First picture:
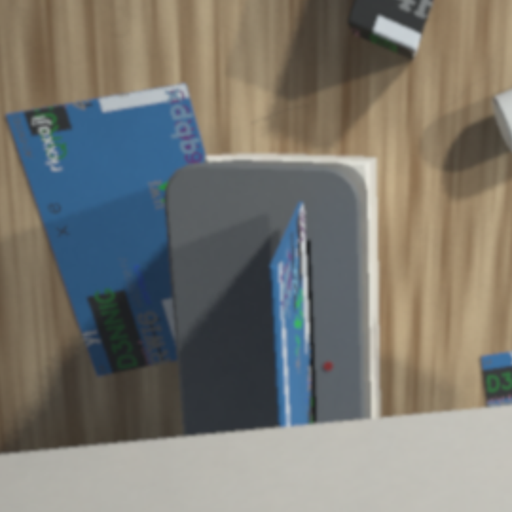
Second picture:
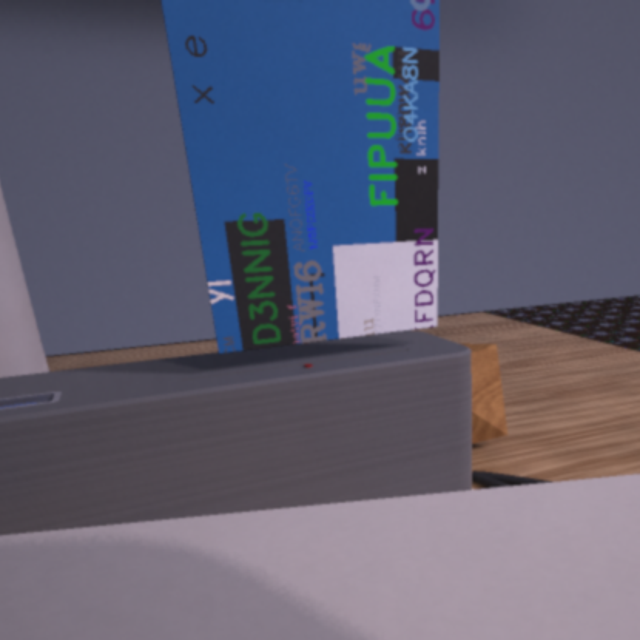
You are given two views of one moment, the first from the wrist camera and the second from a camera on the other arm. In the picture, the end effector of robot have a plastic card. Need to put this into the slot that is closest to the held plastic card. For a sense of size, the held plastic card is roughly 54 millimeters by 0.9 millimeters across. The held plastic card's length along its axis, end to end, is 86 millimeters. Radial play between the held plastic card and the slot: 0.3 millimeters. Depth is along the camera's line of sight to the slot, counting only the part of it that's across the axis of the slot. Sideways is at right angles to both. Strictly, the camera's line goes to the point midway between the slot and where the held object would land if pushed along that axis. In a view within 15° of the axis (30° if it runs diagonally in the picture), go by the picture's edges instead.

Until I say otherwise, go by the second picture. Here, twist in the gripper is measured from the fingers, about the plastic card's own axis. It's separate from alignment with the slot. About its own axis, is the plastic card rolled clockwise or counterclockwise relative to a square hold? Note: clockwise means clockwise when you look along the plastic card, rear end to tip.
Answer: Clockwise

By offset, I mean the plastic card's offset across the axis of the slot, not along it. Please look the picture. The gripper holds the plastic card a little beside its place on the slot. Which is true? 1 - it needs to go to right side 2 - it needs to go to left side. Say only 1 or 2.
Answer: 2

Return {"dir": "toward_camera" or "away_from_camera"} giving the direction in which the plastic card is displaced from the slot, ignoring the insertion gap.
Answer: {"dir": "away_from_camera"}

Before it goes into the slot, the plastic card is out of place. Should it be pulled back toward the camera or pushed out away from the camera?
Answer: Pulled back

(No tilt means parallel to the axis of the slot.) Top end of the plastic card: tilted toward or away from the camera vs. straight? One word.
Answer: toward
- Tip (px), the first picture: (306, 333)
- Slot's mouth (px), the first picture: (311, 366)
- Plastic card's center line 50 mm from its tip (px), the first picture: (298, 409)
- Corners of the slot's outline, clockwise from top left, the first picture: (303, 244), (310, 244), (319, 478), (312, 478)
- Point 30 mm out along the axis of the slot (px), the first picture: (294, 409)
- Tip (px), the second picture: (336, 339)
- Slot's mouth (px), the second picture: (304, 363)
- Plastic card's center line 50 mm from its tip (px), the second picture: (318, 92)
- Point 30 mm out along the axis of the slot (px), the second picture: (288, 226)
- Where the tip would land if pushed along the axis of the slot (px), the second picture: (338, 358)
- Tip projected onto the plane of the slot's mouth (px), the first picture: (309, 328)

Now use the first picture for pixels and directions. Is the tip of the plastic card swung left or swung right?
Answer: It's swung left.

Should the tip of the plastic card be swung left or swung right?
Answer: It should be swung right.
